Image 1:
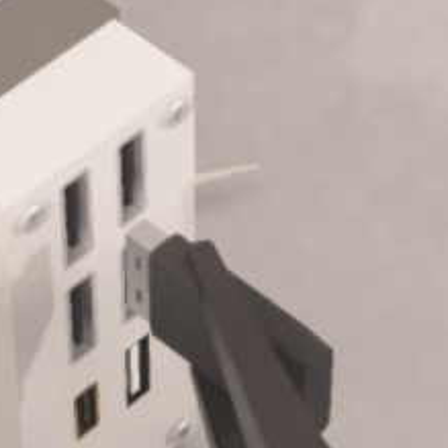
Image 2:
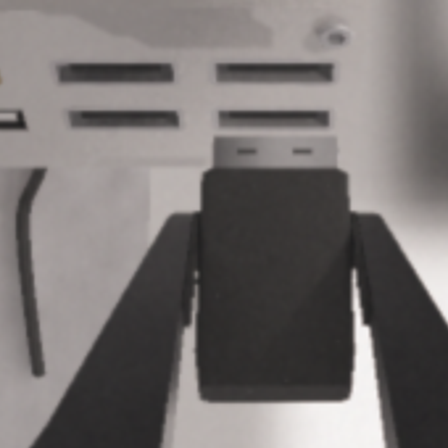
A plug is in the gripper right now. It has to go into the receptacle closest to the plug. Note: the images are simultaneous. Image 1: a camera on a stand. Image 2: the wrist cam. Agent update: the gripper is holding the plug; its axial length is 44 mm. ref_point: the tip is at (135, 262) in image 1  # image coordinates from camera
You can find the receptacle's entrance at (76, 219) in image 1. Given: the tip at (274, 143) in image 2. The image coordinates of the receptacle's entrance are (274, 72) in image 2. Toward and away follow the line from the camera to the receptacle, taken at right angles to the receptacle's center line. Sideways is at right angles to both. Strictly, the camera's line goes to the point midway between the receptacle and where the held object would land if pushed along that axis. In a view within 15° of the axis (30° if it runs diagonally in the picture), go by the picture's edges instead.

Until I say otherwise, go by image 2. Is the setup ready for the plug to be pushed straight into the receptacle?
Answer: Yes. It's lined up and straight, so push it straight in.
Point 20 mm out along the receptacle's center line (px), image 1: (155, 277)
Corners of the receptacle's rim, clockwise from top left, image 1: (63, 188), (85, 171), (89, 248), (67, 265)
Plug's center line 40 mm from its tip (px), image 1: (300, 385)
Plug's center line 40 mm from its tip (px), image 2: (275, 370)
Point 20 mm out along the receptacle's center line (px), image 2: (274, 168)
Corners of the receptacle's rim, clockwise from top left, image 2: (213, 62), (334, 62), (332, 82), (215, 82)
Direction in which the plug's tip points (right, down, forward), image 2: [0.00, -0.83, 0.55]
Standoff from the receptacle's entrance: 15.0 mm
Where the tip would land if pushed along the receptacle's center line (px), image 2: (274, 72)
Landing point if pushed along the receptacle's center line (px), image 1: (76, 219)
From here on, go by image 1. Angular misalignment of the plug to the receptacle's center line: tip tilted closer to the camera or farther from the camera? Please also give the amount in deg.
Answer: Closer, 0.1°
